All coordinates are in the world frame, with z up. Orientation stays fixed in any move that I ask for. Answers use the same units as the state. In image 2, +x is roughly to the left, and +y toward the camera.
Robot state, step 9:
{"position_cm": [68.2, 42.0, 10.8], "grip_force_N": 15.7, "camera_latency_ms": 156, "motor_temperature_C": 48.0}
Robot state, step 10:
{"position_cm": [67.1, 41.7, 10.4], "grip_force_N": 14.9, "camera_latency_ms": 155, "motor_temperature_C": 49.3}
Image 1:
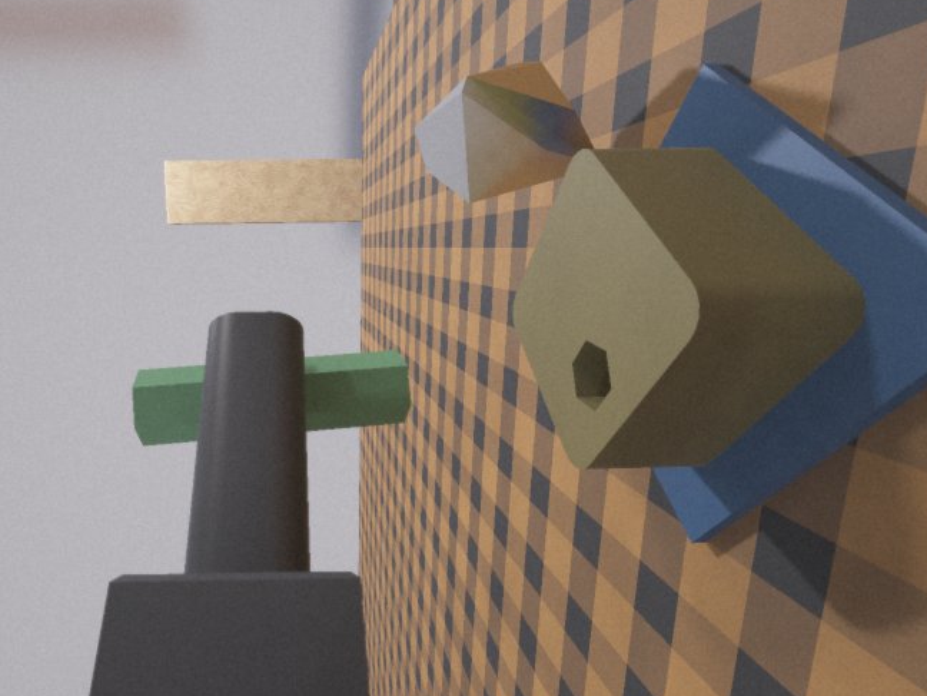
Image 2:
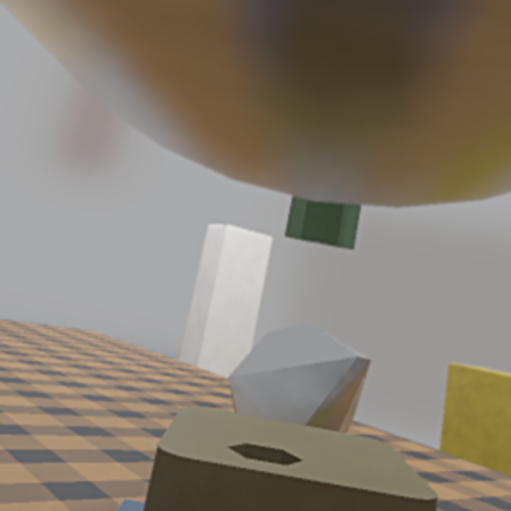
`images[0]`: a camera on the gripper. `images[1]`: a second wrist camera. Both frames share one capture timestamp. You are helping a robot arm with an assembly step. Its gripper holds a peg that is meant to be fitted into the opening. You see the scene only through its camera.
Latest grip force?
14.9 N
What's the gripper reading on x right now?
67.1 cm
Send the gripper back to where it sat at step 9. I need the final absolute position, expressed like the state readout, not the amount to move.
[68.2, 42.0, 10.8]
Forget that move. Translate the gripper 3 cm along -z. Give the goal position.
[67.1, 41.7, 7.4]
